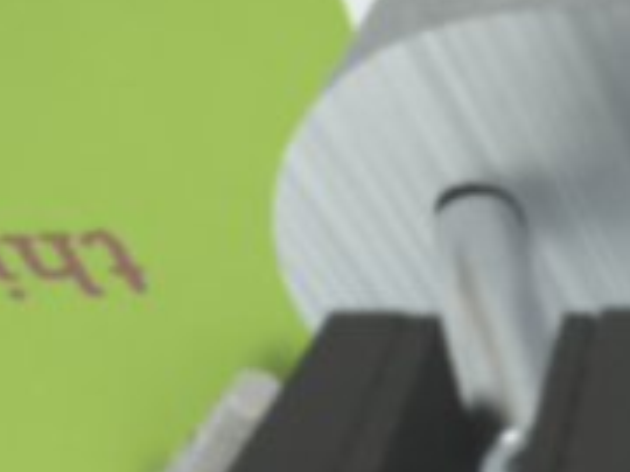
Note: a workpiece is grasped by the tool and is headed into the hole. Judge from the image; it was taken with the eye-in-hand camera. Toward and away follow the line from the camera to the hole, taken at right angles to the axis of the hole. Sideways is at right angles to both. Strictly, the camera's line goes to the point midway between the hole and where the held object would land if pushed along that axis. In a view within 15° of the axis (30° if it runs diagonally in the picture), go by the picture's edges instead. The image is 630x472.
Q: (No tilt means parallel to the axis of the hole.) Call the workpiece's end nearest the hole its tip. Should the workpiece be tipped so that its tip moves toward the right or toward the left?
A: Its tip should move toward the right.
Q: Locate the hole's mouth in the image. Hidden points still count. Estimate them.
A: (479, 218)
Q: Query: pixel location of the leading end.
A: (476, 229)
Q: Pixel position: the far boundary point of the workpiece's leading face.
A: (465, 262)
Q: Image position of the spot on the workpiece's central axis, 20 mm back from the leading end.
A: (523, 418)
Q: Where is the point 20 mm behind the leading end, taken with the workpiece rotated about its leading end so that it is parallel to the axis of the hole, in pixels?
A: (406, 422)
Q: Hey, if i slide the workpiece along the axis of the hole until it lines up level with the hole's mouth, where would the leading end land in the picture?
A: (480, 218)
